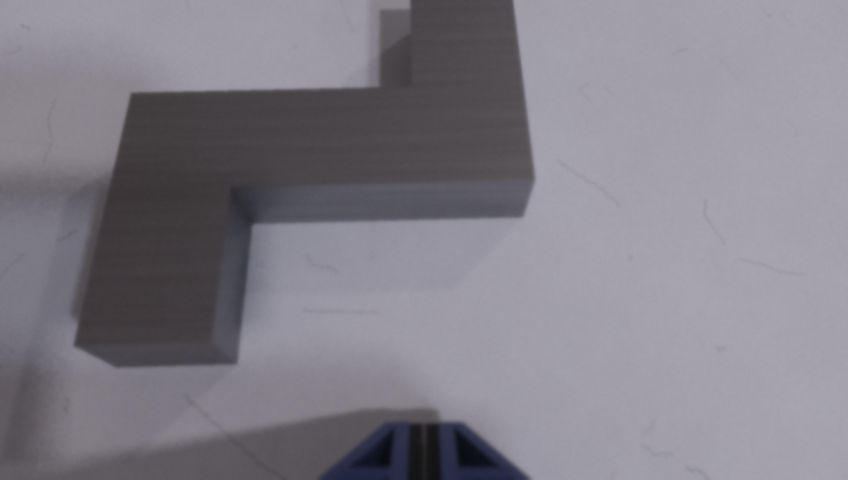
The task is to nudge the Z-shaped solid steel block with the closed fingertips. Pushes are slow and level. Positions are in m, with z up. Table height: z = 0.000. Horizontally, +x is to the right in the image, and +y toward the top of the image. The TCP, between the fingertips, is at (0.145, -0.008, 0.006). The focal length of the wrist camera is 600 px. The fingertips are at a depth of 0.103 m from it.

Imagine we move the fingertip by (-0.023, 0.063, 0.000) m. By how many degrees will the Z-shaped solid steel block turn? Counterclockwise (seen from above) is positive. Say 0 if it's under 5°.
0

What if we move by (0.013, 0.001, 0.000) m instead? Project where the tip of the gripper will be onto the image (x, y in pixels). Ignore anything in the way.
(497, 433)
